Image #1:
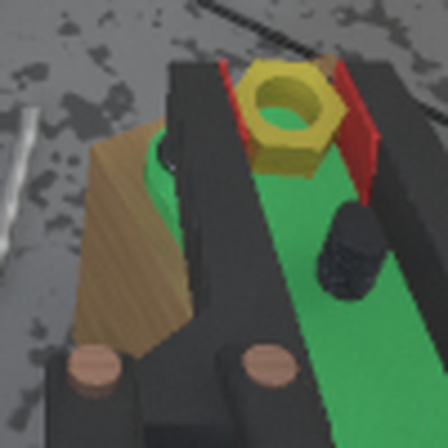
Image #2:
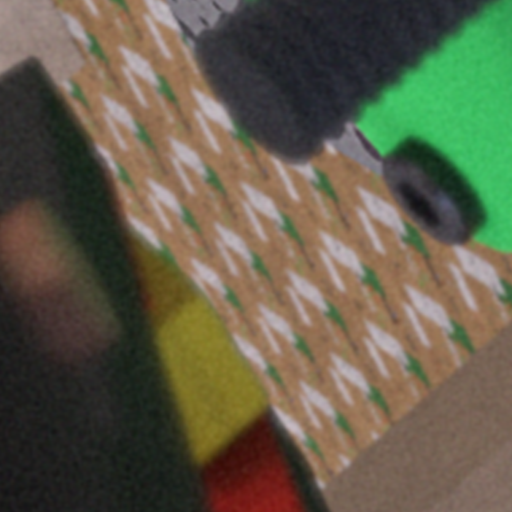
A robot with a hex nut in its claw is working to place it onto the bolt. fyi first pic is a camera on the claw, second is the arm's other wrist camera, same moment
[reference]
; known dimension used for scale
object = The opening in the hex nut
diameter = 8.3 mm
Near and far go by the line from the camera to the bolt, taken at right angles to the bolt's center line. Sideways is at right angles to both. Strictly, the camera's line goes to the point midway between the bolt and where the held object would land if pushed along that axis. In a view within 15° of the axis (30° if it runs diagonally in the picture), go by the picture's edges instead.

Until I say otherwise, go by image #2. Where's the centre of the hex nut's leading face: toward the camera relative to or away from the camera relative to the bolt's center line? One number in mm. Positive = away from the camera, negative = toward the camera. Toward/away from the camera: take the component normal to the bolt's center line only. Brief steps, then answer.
Image #2: leading end at (172, 305), bolt at (248, 102)
Image #1: leading end at (278, 133), bolt at (365, 224)
Let g be the gap along the axis, d the offset away from image #2's camera, and s the offset downward in image #2
s ≈ 5.1 mm
In image #2 it looks 9.5 mm out along the axis: 0.96 g + 0.29 d - 0.01 s = 9.5
In image #1 it looks -13.7 mm across the axis (right is positive): -0.84 d - 0.55 s = -13.7
Solving: g = 6.0 mm, d = 13.0 mm
Answer: 13.0
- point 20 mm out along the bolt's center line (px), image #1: (402, 135)
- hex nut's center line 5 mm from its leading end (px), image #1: (285, 111)
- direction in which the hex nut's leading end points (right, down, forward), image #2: [0.76, -0.62, 0.20]
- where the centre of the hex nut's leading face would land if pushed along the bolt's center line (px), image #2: (260, 231)
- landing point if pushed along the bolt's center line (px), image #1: (271, 159)
